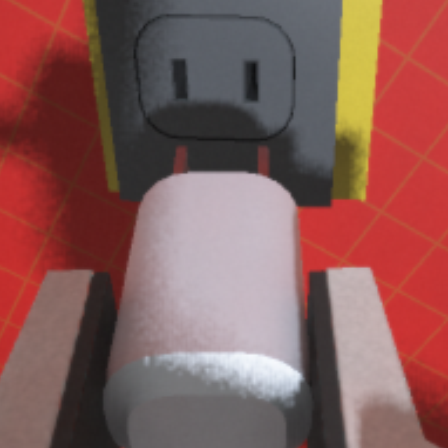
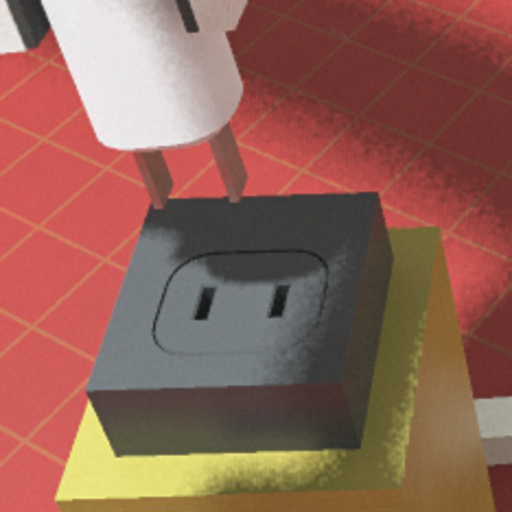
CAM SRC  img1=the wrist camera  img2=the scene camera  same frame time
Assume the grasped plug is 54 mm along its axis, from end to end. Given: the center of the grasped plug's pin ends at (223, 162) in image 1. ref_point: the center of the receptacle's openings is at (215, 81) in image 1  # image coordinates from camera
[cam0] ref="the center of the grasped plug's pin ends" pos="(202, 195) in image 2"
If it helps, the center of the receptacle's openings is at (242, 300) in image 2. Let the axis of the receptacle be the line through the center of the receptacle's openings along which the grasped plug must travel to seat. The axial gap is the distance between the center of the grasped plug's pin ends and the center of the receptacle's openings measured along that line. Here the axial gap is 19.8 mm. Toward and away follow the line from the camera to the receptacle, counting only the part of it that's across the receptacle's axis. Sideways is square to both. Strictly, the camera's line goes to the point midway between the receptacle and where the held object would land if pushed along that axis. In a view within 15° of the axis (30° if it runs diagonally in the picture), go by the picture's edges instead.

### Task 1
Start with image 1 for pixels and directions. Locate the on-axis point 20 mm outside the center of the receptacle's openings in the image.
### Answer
(198, 125)

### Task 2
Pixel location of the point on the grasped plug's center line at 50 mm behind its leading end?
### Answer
(209, 410)

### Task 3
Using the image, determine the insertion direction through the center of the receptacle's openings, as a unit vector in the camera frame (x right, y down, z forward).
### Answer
[0.06, -0.57, 0.82]

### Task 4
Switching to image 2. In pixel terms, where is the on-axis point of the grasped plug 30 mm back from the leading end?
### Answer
(147, 47)

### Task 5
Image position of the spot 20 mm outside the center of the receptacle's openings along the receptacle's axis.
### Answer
(215, 221)

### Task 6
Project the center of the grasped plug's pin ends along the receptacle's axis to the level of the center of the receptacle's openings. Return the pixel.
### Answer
(228, 273)

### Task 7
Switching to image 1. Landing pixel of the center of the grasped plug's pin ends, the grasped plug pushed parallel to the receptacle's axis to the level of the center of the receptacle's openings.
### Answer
(236, 115)

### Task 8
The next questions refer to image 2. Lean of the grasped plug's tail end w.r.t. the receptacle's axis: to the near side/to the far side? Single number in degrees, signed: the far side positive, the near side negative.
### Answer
8

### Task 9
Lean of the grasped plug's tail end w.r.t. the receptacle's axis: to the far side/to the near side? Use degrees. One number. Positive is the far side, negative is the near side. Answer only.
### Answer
8

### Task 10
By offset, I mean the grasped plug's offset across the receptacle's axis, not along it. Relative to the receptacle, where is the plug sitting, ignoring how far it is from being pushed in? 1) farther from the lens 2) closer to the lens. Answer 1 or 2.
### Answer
1

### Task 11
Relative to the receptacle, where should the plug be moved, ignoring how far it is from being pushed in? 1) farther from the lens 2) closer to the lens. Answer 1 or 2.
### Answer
2

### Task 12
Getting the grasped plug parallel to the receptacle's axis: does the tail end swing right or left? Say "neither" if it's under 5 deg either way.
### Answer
neither

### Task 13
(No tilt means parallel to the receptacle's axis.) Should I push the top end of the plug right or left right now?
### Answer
Right

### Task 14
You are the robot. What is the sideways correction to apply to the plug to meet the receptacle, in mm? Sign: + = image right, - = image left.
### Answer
+0.6 mm

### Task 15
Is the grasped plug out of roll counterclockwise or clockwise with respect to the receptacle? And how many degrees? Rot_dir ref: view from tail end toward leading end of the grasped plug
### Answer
0 deg
